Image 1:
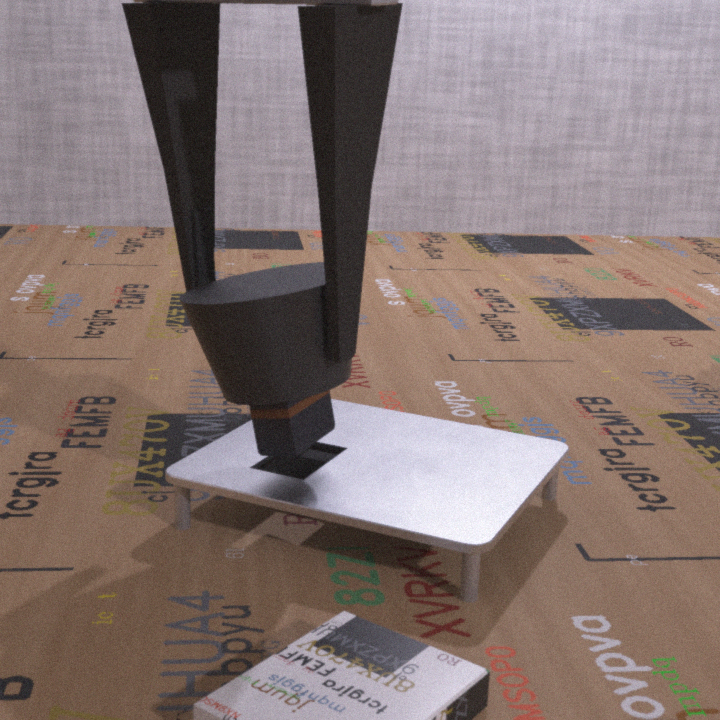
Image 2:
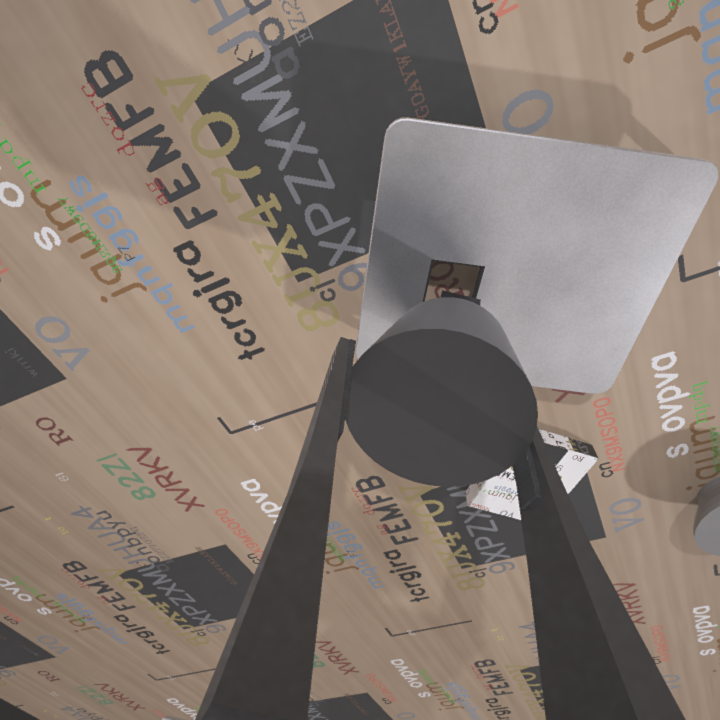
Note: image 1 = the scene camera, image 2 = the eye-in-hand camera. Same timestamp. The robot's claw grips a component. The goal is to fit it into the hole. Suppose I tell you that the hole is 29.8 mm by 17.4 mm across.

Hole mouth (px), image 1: (300, 457)
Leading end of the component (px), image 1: (298, 442)
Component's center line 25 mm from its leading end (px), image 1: (284, 366)
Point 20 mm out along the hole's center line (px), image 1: (301, 398)
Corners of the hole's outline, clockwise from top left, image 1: (253, 467), (297, 438), (344, 448), (302, 478)
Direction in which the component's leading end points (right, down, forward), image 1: [0.15, 0.96, 0.23]
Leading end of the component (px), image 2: (452, 324)
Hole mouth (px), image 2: (448, 302)
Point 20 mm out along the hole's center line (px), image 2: (454, 329)
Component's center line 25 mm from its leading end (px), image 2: (445, 362)
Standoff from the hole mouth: 7.3 mm
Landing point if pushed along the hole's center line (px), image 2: (450, 314)
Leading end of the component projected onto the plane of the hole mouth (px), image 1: (297, 463)
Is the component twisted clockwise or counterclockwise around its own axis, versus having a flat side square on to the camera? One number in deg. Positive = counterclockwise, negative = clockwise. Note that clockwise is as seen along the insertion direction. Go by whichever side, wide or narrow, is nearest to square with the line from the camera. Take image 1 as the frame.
-33
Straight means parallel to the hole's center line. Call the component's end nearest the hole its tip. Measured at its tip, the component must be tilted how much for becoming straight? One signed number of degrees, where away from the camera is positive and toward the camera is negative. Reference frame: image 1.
+3°
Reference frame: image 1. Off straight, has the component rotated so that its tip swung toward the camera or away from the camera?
Toward the camera
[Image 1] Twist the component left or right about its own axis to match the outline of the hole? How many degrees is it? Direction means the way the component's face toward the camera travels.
Right, 1°
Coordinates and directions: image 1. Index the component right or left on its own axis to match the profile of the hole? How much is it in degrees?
Right, 1°
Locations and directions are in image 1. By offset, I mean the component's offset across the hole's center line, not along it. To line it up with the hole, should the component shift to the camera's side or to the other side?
the other side
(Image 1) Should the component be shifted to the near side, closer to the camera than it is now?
No
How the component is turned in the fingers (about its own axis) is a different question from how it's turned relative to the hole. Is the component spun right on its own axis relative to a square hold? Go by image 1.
Yes
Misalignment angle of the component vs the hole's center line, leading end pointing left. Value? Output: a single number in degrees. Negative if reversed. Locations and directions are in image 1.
-11
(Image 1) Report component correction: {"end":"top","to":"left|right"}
{"end":"top","to":"right"}
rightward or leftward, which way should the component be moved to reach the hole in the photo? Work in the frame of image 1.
rightward
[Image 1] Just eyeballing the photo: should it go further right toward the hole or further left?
It should go further right.
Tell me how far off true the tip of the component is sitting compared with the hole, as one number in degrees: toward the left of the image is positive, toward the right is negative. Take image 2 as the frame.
-11°
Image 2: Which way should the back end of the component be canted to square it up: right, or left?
It should be canted right.
